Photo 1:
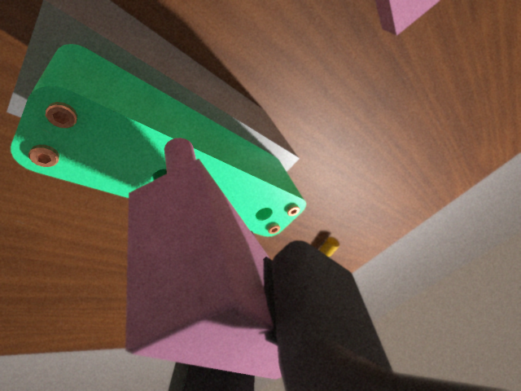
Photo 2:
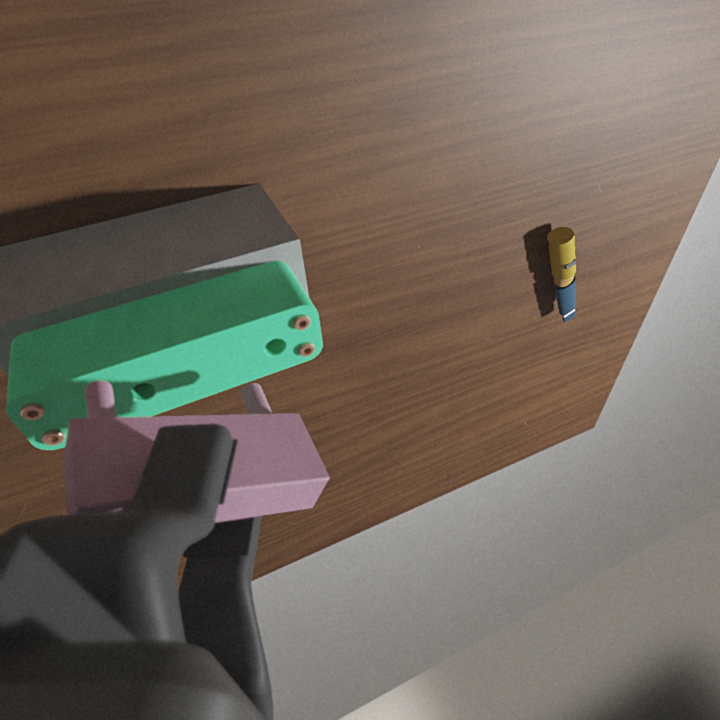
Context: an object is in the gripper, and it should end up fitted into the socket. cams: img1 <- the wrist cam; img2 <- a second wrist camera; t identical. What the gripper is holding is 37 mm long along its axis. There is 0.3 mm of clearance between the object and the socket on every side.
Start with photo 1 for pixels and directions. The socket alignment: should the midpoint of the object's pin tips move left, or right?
right

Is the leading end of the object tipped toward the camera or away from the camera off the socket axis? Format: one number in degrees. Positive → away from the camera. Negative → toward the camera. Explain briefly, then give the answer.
Leading end at (218, 200)
30 mm back along its center line: (252, 316)
If it were straight, that would be at (254, 314)
The difference has a component of 1.4 px away from the camera
At about 1.97 px/mm, that's 1.4 / 1.97 = 0.7 mm
Its tail end leans asin(0.7 / 30) = 1° that way, so its leading end points toward the camera
Answer: -1

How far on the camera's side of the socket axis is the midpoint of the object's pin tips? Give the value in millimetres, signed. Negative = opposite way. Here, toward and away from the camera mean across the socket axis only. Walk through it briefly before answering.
Photo 1: leading end at (218, 200), socket at (221, 199)
Photo 2: leading end at (180, 388), socket at (211, 369)
Let g be the gap along the axis, d the offset away from photo 1's camera, and s the offset to the right in photo 1
s ≈ -0.9 mm
In photo 1 it looks 0.1 mm out along the axis: 0.72 g + 0.69 d = 0.1
In photo 2 it looks -8.8 mm across the axis (right is positive): 0.75 d + 0.66 s = -8.8
Solving: g = 10.6 mm, d = -10.9 mm
Answer: +10.9

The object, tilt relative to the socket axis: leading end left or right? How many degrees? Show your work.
Leading end at (218, 200)
30 mm back along its center line: (252, 316)
If it were straight, that would be at (254, 314)
The difference has a component of 2.8 px left
At about 5.53 px/mm, that's 2.8 / 5.53 = 0.5 mm
Its tail end leans asin(0.5 / 30) = 1° that way, so its leading end points right
Answer: right, 1°

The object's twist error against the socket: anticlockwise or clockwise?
The twist error is clockwise.

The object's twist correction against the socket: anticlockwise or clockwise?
The twist correction is anticlockwise.

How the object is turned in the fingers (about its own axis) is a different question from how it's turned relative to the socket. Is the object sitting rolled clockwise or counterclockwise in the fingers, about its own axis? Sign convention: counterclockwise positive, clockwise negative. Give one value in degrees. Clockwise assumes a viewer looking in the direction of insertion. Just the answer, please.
-29

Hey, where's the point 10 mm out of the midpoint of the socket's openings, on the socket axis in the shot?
(229, 223)

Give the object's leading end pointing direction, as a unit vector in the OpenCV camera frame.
[-0.30, -0.69, 0.65]

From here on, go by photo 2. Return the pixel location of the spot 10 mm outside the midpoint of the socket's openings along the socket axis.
(219, 392)

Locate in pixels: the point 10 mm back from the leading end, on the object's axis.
(188, 416)

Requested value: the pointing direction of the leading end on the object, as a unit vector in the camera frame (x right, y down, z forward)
[-0.43, -0.63, 0.65]

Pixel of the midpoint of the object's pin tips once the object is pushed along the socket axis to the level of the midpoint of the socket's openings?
(174, 362)

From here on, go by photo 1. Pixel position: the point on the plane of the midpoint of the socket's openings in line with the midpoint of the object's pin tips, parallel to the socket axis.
(210, 175)

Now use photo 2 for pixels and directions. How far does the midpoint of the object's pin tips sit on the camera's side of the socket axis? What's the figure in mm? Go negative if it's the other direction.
+6.1

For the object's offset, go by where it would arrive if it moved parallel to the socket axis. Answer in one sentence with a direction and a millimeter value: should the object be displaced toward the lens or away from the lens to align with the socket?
It should be displaced 6.1 mm away from the lens.

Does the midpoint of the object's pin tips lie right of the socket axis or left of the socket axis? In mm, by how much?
left, 9.0 mm

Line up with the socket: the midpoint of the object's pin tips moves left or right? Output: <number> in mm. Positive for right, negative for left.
+9.0
